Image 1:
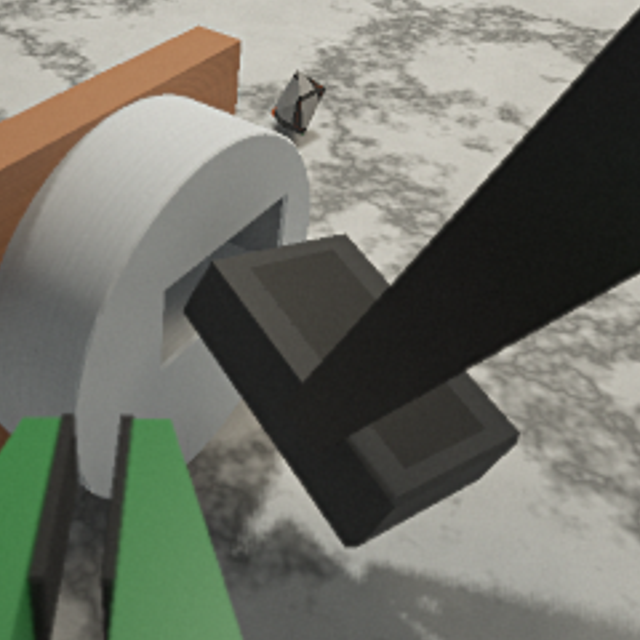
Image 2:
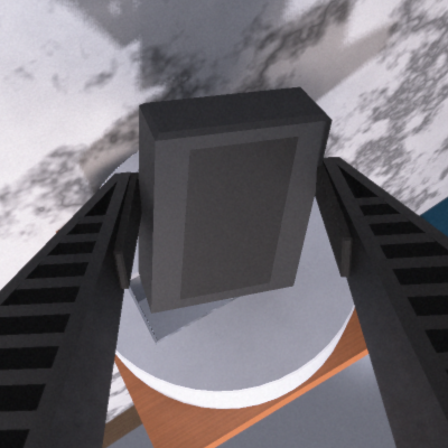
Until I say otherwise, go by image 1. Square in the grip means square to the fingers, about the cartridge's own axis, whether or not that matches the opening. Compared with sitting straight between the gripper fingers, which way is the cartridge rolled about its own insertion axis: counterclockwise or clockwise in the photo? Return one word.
counterclockwise

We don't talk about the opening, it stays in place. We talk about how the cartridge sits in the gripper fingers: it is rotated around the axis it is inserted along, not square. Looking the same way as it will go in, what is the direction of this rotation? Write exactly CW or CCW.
CCW

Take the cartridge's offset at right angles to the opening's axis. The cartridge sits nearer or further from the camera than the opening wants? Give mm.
Nearer, 3.9 mm.

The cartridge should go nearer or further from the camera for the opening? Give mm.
Further, 3.9 mm.

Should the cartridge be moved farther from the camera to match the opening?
Yes

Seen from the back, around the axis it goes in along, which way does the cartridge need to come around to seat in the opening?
Counterclockwise

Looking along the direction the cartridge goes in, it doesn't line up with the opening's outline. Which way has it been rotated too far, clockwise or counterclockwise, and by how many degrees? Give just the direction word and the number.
clockwise 11

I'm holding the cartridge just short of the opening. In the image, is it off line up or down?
up

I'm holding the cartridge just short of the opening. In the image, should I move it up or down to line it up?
down

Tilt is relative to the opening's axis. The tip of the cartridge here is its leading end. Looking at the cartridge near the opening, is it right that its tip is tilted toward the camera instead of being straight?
No

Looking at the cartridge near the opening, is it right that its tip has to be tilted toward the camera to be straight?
Yes

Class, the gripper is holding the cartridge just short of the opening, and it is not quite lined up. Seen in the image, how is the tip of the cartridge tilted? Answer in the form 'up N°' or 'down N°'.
up 24°

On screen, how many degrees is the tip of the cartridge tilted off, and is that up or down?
24°, up

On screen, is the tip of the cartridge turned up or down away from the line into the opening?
up
